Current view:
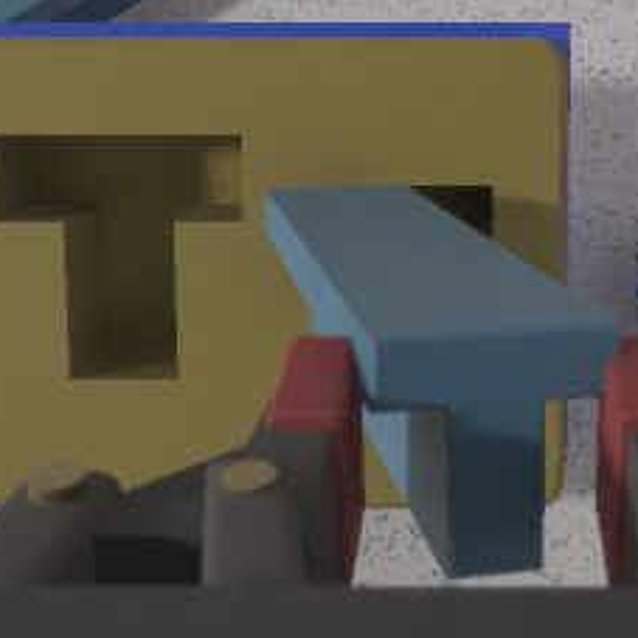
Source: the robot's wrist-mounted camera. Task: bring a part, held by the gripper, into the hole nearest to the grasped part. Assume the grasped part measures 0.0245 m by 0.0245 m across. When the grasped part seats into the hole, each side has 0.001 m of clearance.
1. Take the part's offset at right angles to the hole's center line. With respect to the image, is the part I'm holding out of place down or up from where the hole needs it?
up
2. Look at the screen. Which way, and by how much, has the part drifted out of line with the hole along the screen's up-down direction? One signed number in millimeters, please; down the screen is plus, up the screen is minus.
-1 mm
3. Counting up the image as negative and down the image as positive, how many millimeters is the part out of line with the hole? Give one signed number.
-1 mm
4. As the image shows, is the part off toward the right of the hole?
No
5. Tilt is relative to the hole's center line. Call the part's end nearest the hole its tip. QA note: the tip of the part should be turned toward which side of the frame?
Right
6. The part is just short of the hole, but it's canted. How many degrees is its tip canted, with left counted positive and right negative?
+14°
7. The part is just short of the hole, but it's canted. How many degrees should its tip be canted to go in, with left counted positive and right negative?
-14°
